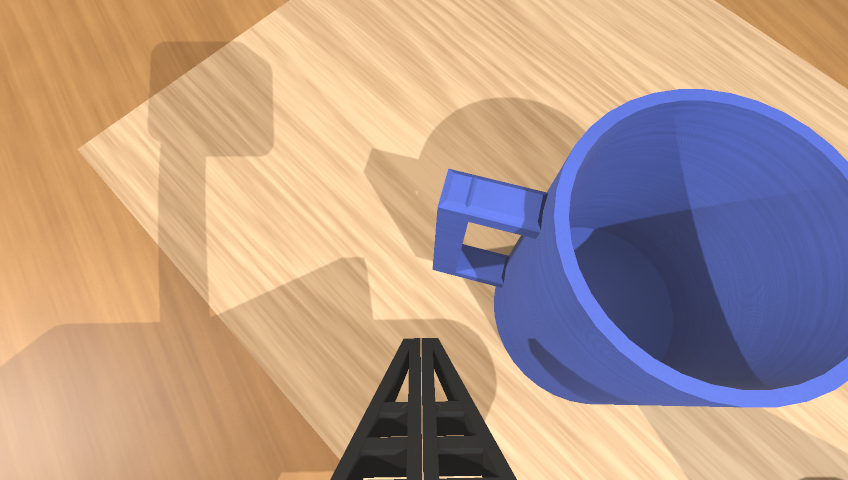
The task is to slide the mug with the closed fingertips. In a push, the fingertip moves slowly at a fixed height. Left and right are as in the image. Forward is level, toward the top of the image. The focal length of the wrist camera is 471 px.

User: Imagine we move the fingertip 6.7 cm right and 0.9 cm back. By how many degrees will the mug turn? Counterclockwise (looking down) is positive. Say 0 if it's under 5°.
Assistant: 17

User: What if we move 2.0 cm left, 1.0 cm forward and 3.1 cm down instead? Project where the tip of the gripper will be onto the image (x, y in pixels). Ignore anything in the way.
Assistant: (358, 326)

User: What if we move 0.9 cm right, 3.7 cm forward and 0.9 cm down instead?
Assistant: (451, 226)

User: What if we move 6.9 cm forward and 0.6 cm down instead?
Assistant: (421, 127)

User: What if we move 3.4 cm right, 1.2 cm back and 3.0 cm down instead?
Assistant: (531, 395)

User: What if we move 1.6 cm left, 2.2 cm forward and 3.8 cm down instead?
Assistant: (374, 295)

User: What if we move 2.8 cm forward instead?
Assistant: (421, 243)

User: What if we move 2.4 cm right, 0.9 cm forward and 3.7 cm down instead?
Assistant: (492, 332)

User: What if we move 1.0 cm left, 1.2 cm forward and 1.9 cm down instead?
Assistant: (386, 312)
